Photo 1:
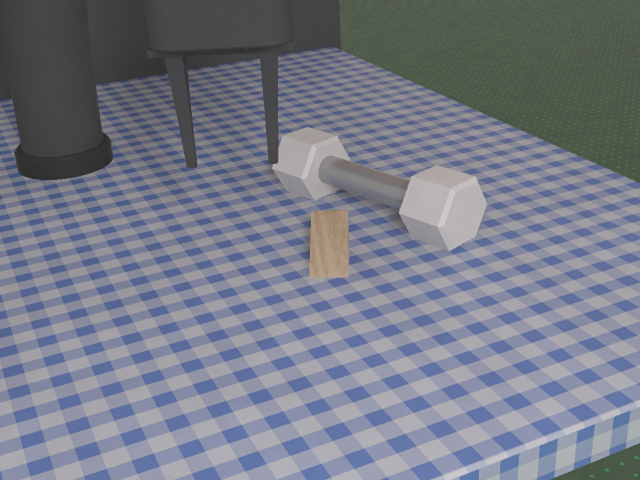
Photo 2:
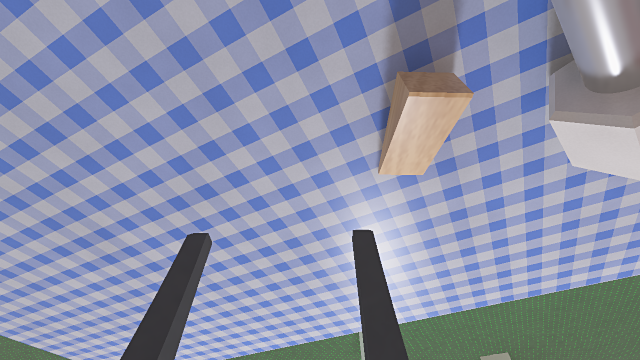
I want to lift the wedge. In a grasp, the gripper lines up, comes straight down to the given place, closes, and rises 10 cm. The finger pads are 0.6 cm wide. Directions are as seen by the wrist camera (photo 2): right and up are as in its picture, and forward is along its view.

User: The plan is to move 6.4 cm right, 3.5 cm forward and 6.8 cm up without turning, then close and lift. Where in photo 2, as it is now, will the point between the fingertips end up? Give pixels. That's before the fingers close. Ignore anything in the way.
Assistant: [425, 78]

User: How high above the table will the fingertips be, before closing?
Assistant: 0.5 cm

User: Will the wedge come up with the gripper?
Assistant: Yes.
